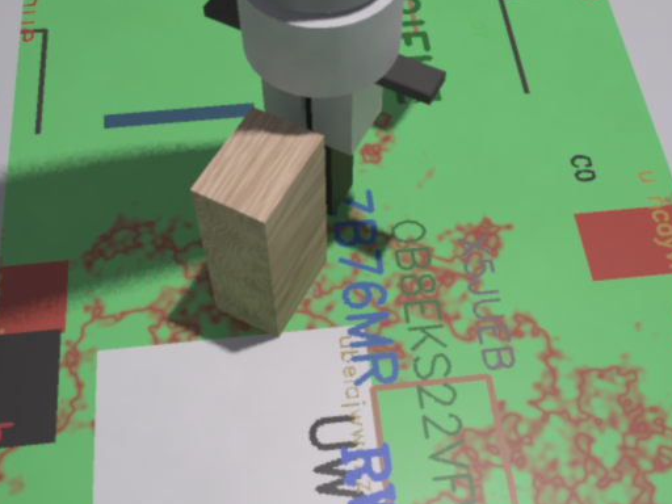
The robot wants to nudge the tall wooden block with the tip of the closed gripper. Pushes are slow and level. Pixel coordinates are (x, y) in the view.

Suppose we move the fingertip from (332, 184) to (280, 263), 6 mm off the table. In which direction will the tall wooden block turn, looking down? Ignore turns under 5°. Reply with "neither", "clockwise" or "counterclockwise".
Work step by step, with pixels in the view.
In the view, it goes mostly down.
The center of mass is at (266, 229). Projected to the push's height, it's at (272, 277).
The push's line passes through the center of mass.
Pushing down, through the center of mass, slides it with almost no turn.
Answer: neither
